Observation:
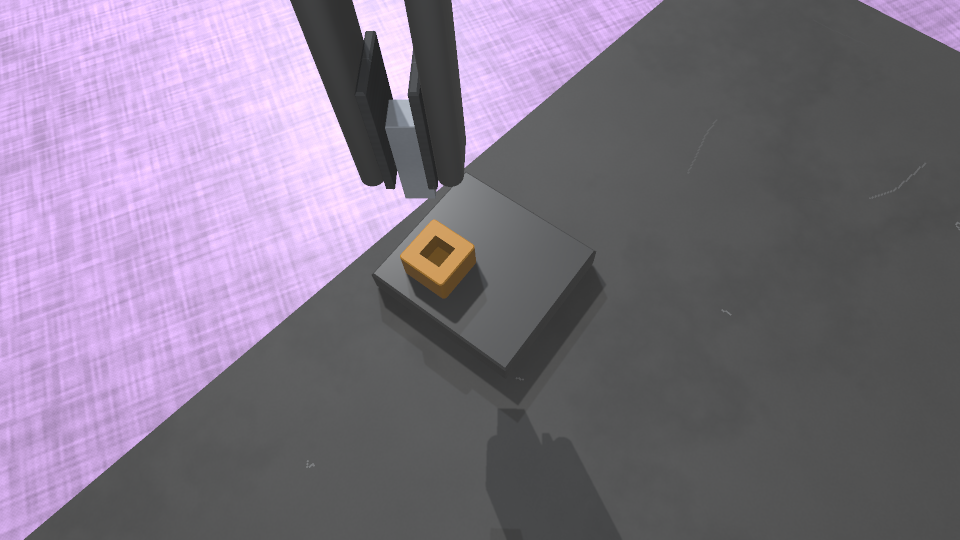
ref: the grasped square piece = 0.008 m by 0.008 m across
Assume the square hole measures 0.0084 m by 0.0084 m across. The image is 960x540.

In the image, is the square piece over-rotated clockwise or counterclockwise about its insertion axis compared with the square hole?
counterclockwise
